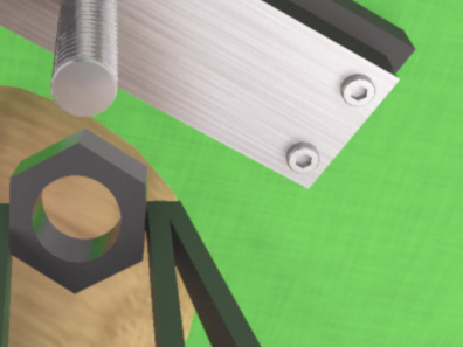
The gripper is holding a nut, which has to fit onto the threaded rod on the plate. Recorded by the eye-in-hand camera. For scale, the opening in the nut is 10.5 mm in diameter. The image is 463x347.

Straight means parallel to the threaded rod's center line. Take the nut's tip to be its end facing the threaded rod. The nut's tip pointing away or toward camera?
away
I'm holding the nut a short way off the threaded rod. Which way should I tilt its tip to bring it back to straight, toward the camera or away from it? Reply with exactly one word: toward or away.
toward
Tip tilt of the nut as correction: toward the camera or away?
As correction, the tip should be tilted 18° toward the camera.
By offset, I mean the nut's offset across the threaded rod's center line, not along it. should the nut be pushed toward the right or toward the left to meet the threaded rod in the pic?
toward the left
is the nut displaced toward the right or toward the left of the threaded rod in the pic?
toward the right
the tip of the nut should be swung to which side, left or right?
left
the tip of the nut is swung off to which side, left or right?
right
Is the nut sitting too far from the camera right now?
Yes
